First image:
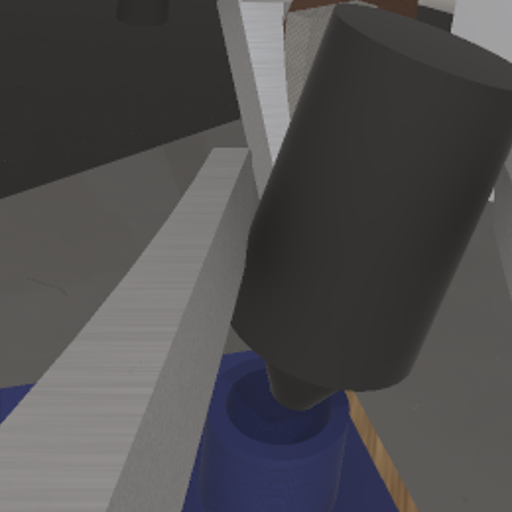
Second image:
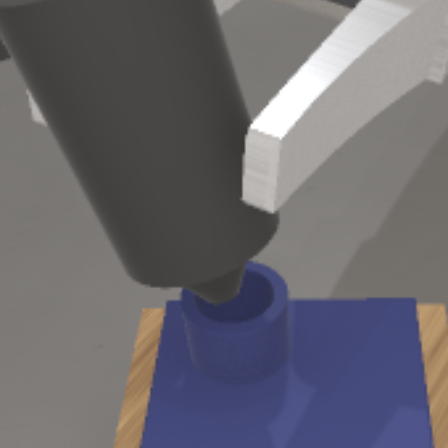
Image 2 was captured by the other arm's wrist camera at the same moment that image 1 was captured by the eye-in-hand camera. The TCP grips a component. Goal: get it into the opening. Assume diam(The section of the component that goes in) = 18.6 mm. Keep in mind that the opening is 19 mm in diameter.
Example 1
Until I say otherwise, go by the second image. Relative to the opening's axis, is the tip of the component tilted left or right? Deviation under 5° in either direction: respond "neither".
Right
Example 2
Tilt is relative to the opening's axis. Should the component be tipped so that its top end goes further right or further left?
right
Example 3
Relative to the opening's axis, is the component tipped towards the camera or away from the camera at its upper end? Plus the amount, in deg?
5° away
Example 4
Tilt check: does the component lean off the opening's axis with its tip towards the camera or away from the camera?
Towards
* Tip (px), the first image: (292, 393)
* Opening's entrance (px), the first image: (279, 403)
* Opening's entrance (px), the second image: (234, 295)
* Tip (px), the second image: (222, 291)
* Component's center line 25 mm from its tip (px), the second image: (183, 197)
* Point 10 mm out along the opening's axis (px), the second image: (229, 260)
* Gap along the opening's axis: 1.4 mm
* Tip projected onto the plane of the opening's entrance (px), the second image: (223, 296)
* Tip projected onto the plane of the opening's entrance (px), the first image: (291, 399)
